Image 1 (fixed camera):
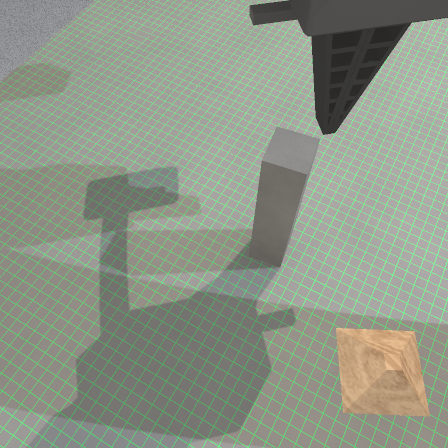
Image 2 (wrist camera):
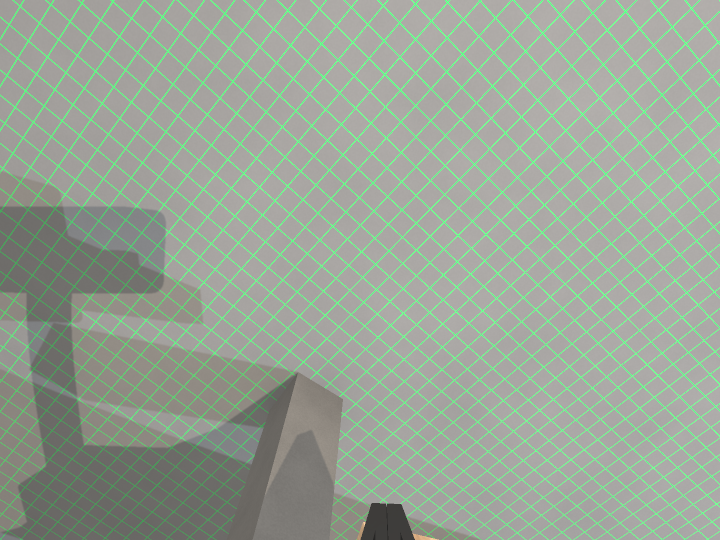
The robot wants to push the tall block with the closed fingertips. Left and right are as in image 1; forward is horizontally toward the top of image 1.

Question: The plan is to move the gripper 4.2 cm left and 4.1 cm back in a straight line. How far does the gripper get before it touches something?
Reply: About 2.3 cm
